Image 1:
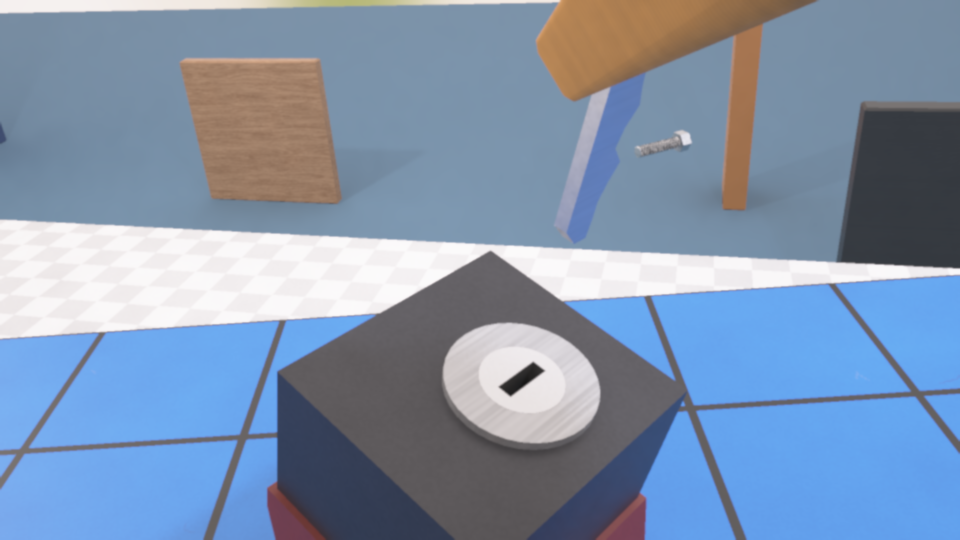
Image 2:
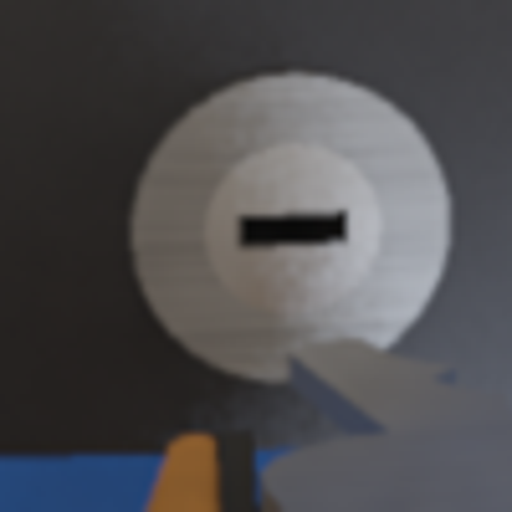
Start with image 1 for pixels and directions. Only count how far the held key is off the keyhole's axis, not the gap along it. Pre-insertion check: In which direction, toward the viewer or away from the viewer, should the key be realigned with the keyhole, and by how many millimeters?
Away from the viewer, 5.1 mm

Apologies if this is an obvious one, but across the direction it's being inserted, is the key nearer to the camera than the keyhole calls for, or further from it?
nearer

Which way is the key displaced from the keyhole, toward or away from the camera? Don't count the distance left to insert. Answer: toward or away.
toward

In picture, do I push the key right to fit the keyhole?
No

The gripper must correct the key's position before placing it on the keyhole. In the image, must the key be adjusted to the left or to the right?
To the left

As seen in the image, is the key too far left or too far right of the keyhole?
Too far right
